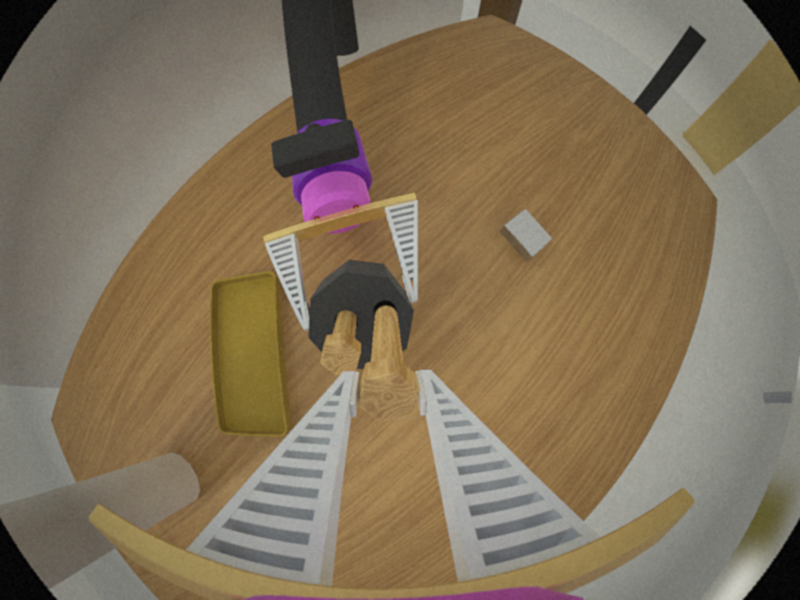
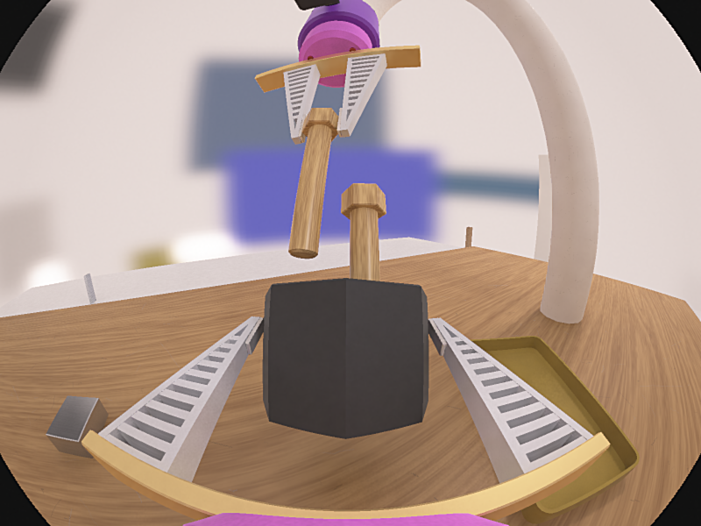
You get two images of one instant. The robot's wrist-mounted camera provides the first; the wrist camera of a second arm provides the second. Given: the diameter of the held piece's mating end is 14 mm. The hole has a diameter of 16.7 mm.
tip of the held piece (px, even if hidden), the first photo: [386, 316]
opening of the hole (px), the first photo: [384, 311]
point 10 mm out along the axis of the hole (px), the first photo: [385, 316]
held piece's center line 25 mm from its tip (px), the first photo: [386, 331]
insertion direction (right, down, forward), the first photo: [-0.11, -0.30, 0.95]
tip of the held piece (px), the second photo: [302, 255]
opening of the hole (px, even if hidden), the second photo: [303, 293]
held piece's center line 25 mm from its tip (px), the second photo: [308, 206]
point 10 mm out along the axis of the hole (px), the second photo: [304, 272]
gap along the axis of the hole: 17.3 mm
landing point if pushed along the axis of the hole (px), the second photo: [300, 292]
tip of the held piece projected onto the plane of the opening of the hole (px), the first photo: [384, 307]

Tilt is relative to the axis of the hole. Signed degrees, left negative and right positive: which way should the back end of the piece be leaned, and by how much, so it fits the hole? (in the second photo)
-3°

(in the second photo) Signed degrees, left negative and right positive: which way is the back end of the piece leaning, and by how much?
+3°

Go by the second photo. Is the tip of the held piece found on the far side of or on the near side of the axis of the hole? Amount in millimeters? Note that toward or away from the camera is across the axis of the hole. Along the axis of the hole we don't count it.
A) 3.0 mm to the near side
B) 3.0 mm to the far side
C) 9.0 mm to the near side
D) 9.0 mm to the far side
A

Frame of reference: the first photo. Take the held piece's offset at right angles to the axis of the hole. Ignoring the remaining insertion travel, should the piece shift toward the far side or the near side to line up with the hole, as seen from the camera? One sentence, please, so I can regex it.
It should shift toward the far side.

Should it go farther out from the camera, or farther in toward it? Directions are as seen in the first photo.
Farther out from the camera, 3.1 mm.

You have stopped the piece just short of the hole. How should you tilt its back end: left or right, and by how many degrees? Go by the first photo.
Right, 3°
